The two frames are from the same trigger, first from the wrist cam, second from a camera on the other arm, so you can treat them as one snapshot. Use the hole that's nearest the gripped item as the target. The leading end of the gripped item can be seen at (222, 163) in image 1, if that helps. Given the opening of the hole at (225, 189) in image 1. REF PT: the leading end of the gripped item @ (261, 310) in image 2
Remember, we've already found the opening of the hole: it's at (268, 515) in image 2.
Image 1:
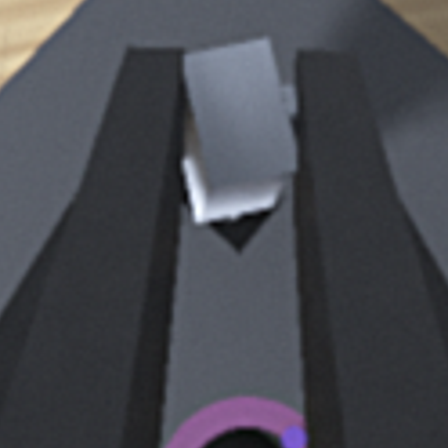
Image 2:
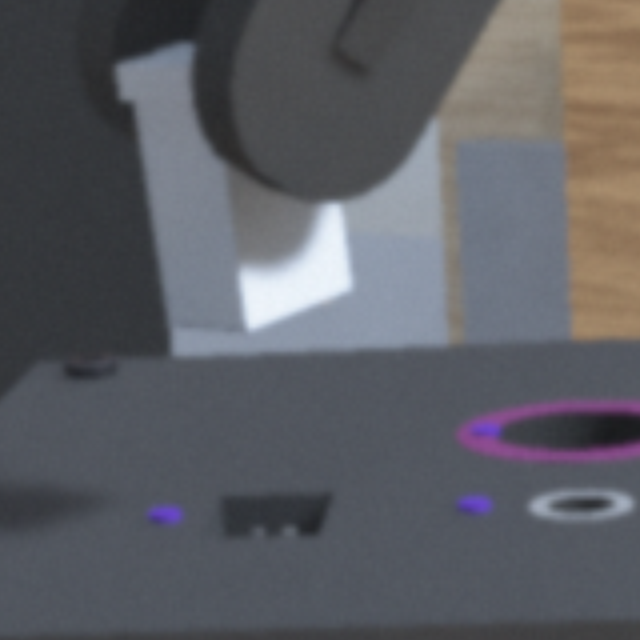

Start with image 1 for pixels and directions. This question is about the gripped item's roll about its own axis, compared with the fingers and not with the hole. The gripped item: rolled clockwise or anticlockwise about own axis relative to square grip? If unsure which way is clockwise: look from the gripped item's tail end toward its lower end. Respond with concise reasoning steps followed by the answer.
Across its lower end, its midline runs from (185, 170) to (258, 155)
Square in the fingers, that would run from (185, 161) to (259, 164)
So it's rolled about 15° anticlockwise
Final answer: anticlockwise
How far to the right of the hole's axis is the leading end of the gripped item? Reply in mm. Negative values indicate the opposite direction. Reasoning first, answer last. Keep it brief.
Lower end at (222, 163), hole at (225, 189)
Gap along the axis ≈ 13.0 mm
Pushed straight in, it lands at (209, 184)
Its miss has a component of 15.7 px to the left
Scale that way ≈ 10.46 px/mm
Offset = 15.7 / 10.46 = 1.5 mm
Final answer: -1.5
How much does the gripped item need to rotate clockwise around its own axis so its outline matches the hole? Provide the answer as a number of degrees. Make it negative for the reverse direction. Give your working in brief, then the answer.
Across its lower end, its midline runs from (185, 170) to (258, 155)
Matched to the hole, that would run from (198, 191) to (246, 135)
So it's rolled about 36° clockwise
Final answer: -36
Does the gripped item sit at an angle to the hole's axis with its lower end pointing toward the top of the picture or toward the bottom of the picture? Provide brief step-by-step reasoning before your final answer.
Lower end at (222, 163)
10 mm back along its center line: (233, 132)
If it were straight, that would be at (234, 143)
The difference has a component of 11.7 px toward the top of the picture
At about 12.65 px/mm, that's 11.7 / 12.65 = 0.9 mm
Its tail end leans asin(0.9 / 10) = 5° that way, so its lower end points toward the bottom of the picture
Final answer: down
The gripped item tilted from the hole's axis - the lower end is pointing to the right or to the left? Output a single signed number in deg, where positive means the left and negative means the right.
0
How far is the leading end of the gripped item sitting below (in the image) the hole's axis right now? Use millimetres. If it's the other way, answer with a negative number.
-0.5
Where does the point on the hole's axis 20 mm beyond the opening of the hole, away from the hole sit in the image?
(248, 156)
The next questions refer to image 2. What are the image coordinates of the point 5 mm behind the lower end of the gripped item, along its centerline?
(249, 228)
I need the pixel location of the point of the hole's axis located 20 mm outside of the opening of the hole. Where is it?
(246, 190)
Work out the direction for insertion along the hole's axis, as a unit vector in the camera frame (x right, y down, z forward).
[0.07, 0.97, 0.25]
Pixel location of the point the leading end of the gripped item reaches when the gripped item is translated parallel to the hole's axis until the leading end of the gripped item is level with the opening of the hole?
(275, 521)
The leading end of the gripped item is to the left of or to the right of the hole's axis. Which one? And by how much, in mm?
right, 0.4 mm
